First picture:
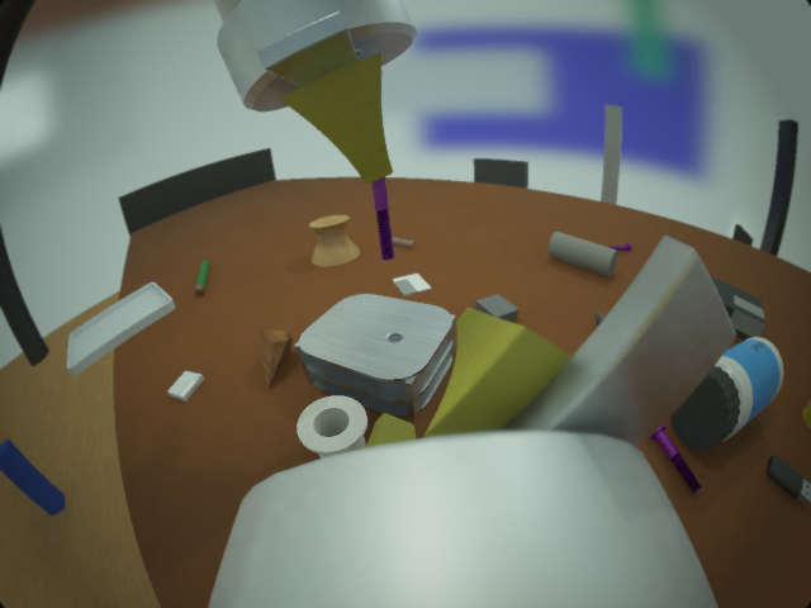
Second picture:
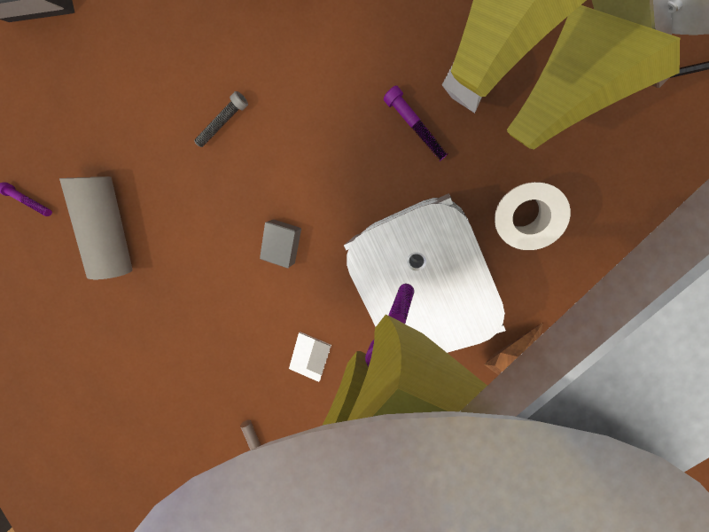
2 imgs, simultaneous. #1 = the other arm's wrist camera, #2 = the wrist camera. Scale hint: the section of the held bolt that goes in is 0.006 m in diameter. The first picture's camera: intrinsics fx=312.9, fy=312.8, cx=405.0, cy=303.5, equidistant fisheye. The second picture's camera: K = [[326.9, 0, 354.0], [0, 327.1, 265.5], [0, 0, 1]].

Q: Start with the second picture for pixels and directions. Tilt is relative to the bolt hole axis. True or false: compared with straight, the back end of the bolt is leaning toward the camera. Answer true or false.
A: false
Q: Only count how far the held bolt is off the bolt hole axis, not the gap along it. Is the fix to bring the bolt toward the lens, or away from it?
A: Away from the lens, 2 mm.
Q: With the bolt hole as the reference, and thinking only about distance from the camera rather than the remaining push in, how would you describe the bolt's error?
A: Closer to the camera than the target
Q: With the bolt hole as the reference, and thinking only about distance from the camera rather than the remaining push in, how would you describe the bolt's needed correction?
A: Further from the camera
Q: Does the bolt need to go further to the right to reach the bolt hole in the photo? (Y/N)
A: Y
